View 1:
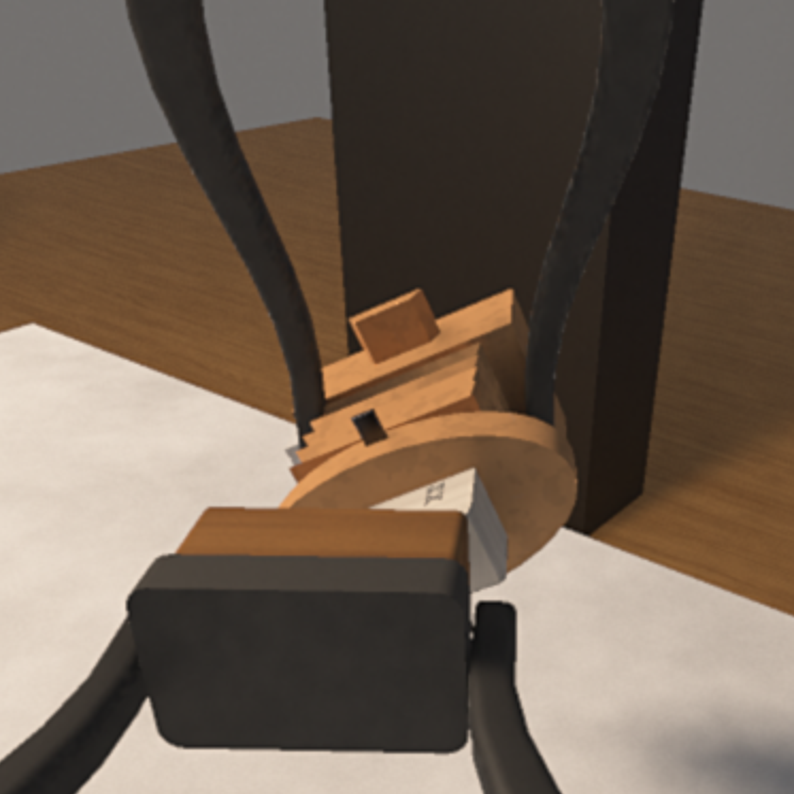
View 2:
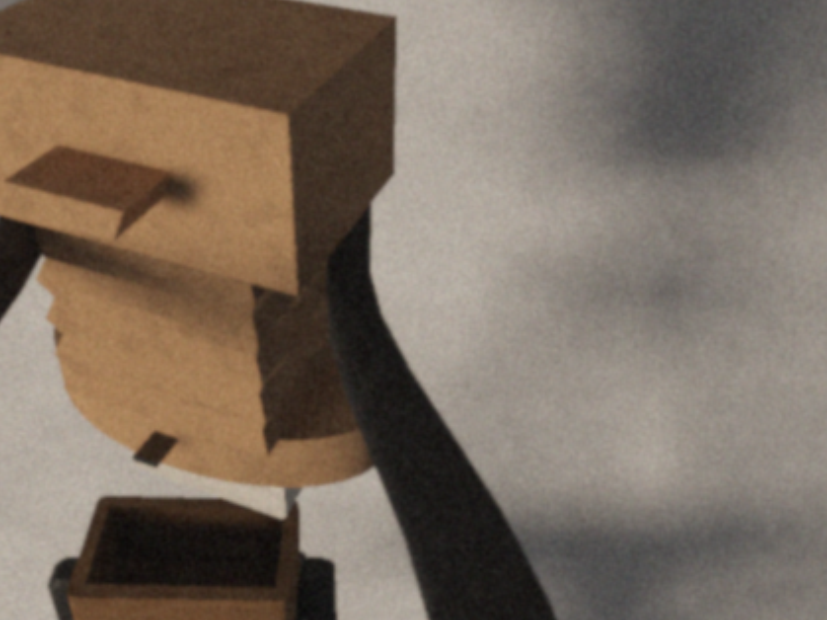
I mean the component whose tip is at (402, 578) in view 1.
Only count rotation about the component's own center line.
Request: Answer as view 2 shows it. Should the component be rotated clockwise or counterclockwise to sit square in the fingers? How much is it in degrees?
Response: Counterclockwise, 22 deg
